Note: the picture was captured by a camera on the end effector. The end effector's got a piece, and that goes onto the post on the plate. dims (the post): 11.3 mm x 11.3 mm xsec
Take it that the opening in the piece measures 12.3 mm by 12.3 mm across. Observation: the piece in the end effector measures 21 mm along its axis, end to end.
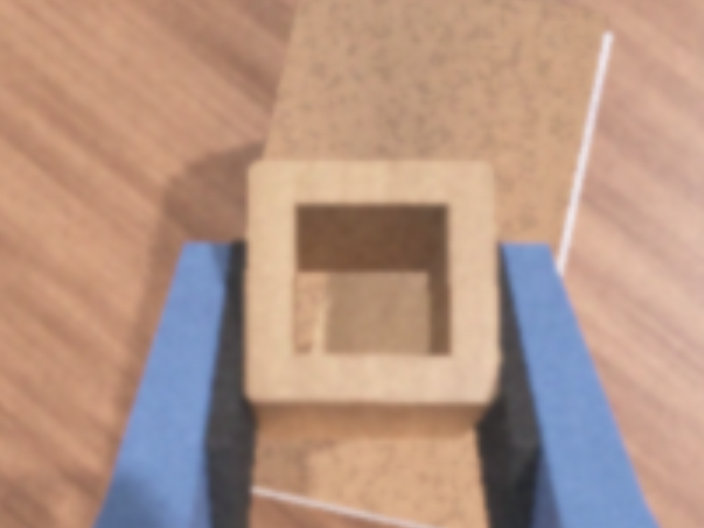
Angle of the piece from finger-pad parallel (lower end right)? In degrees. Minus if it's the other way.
-1
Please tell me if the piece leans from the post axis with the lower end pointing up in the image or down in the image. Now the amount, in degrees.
down, 8 degrees
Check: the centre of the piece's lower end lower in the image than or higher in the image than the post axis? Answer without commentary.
lower
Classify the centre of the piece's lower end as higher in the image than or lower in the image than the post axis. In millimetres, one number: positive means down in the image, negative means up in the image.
+1
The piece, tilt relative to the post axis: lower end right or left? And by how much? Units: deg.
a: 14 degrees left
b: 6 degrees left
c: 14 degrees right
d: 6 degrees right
b
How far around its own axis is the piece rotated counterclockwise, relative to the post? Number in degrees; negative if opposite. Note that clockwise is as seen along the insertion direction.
+13
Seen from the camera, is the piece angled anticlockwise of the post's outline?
Yes
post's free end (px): (372, 332)
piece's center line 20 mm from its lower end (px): (371, 283)
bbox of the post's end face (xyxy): [306, 266, 439, 398]
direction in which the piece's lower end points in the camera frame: [-0.02, 0.21, 0.98]
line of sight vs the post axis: 6 degrees
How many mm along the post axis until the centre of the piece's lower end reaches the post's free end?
Hard to tell from nearly end-on: probably 5 to 19 mm. A look from the side would help.
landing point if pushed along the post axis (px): (369, 344)
